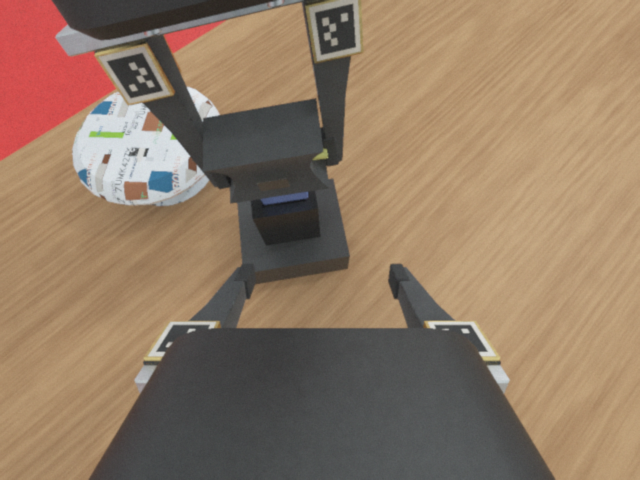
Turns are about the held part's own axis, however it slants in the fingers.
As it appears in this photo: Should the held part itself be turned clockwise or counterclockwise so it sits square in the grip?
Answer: Counterclockwise
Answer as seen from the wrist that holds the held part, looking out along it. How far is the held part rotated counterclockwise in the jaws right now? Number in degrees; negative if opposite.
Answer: -3
